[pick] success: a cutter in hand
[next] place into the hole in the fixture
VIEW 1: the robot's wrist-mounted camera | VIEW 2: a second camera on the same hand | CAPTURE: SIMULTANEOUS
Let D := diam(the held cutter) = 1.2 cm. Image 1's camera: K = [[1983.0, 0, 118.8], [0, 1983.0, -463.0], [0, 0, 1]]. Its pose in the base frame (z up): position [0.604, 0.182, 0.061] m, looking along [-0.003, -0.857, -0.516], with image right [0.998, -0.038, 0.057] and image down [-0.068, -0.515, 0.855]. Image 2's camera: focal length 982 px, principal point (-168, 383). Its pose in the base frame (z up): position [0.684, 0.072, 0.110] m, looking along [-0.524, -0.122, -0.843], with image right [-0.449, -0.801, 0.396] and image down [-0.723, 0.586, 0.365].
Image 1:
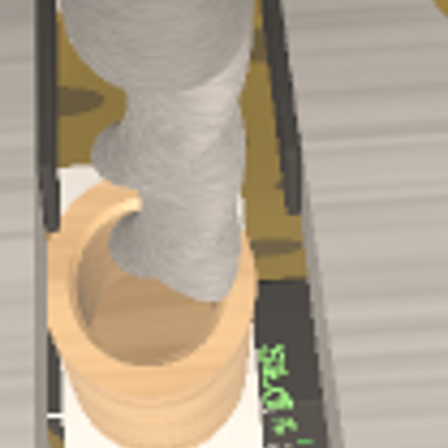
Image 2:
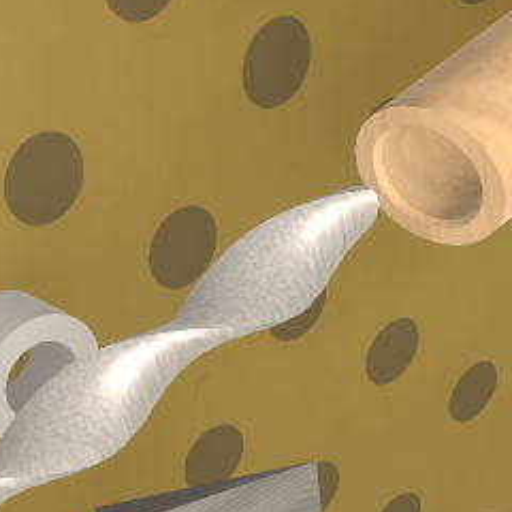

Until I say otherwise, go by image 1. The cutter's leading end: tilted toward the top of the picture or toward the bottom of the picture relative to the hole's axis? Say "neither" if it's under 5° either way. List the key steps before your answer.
Leading end at (175, 255)
50 mm back along its center line: (164, 96)
If it were straight, that would be at (165, 111)
The difference has a component of 14.4 px toward the top of the picture
At about 14.17 px/mm, that's 14.4 / 14.17 = 1.0 mm
Its rear end leans asin(1.0 / 50) = 1° that way, so its leading end points toward the bottom of the picture
Answer: neither
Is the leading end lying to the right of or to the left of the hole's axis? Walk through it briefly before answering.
Leading end at (175, 255), hole at (147, 280)
Gap along the axis ≈ 12.3 mm
Pushed straight in, it lands at (177, 281)
Its miss has a component of 29.5 px right
Scale that way ≈ 10.24 px/mm
Offset = 29.5 / 10.24 = 2.9 mm
Answer: Right
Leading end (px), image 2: (353, 213)
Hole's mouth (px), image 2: (425, 177)
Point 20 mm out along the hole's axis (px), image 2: (311, 265)
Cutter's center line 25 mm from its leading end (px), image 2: (202, 326)
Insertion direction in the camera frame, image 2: [0.80, -0.59, 0.12]
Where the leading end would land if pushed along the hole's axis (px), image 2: (424, 159)
